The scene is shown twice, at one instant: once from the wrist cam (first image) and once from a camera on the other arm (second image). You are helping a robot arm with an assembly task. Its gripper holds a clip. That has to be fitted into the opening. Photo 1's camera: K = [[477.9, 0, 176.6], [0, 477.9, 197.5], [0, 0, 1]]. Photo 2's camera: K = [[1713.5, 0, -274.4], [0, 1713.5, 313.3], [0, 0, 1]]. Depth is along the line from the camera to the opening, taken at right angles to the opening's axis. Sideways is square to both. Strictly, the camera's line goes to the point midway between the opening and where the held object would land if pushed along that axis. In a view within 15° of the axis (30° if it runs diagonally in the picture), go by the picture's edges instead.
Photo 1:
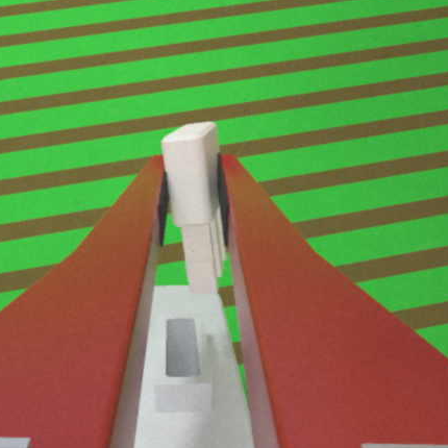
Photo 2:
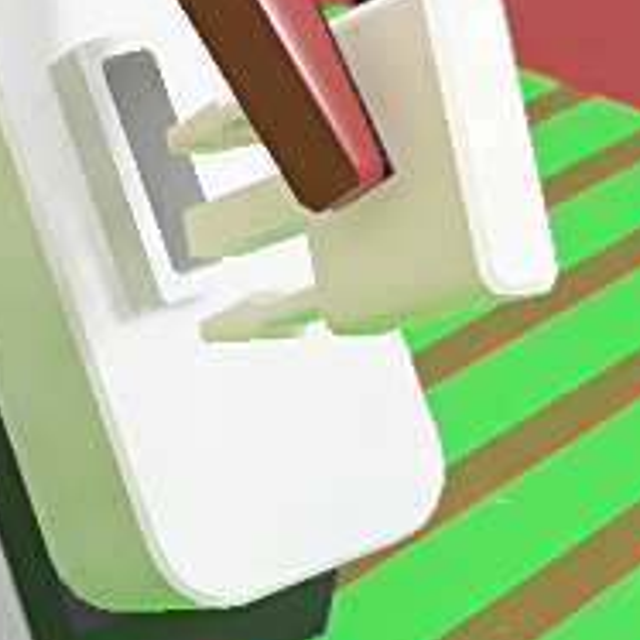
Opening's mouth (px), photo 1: (181, 344)
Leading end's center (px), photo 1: (209, 274)
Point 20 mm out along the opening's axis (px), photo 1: (180, 276)
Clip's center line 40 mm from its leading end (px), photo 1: (192, 138)
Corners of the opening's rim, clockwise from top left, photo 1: (166, 318), (194, 318), (200, 376), (165, 377)
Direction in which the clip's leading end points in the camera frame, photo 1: [0.14, 0.96, 0.22]
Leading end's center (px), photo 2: (208, 235)
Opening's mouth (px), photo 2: (163, 160)
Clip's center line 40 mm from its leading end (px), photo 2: (474, 135)
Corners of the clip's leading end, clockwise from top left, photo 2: (165, 130), (213, 130), (251, 340), (202, 343)
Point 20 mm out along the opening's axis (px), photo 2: (254, 116)
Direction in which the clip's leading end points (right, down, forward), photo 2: [-0.42, 0.21, 0.88]
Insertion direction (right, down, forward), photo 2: [-0.31, 0.18, 0.93]
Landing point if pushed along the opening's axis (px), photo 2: (138, 262)
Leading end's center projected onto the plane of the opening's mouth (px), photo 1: (209, 323)

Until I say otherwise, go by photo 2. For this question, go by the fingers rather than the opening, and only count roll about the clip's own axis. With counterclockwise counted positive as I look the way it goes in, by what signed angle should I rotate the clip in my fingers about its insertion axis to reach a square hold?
9°

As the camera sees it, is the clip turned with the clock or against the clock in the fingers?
with

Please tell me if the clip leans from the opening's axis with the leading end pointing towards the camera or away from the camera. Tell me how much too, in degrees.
Towards, 7 degrees

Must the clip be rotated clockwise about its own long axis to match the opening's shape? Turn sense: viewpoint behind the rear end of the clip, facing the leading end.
No

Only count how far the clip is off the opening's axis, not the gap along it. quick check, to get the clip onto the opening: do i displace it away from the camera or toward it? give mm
away from the camera, 10.0 mm

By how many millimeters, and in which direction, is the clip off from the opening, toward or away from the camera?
10.0 mm toward the camera
